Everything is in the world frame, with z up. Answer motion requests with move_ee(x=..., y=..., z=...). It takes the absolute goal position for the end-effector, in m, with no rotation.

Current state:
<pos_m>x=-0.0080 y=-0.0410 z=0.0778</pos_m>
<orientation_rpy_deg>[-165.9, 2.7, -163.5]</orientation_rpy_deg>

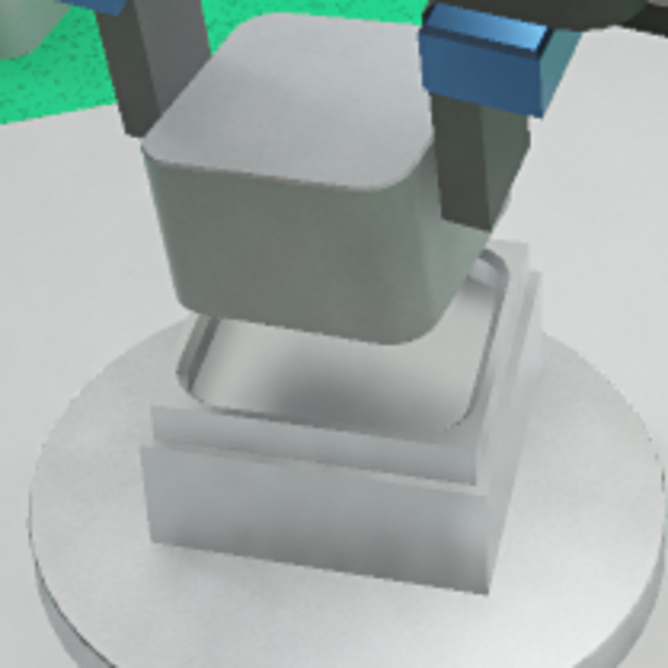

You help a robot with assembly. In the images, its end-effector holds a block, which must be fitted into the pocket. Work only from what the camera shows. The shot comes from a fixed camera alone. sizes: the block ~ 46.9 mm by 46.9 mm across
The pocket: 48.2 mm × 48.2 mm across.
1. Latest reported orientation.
[-165.9, 2.7, -163.5]
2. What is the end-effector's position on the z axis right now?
0.0778
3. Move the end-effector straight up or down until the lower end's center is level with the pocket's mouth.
move_ee(x=-0.0080, y=-0.0410, z=0.0598)
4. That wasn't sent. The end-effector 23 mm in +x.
move_ee(x=0.0150, y=-0.0410, z=0.0778)
